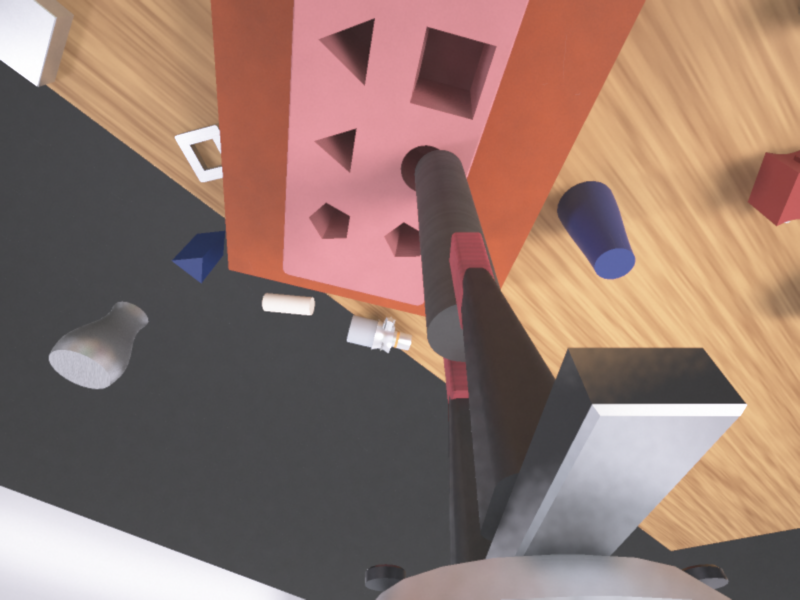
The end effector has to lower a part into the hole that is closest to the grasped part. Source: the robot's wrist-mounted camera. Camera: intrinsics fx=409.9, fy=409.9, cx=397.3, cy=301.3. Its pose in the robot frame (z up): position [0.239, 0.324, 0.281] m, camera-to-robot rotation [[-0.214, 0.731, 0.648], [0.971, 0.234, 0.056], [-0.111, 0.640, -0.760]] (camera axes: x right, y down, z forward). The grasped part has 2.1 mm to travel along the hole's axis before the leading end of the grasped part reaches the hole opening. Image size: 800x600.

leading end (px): (439, 174)
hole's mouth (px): (425, 170)
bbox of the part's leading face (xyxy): [414, 149, 463, 196]
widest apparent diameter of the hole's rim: 49 px
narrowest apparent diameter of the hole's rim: 48 px
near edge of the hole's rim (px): (427, 145)
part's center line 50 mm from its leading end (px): (450, 233)
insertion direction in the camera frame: [0.11, -0.64, 0.76]
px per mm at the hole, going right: 2.2
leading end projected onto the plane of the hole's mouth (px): (439, 172)
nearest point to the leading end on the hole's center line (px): (425, 172)
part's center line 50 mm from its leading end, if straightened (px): (434, 232)
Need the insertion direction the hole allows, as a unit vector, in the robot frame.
[0.00, 0.00, -1.00]
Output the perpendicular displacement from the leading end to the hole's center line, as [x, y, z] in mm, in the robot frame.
[0.7, -6.2, 0.0]
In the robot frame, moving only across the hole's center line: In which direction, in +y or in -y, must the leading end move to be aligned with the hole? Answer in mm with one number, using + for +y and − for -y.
-6
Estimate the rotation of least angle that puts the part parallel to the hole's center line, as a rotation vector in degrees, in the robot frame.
[6, 1, 0]
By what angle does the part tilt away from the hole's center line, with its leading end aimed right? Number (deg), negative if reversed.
-6
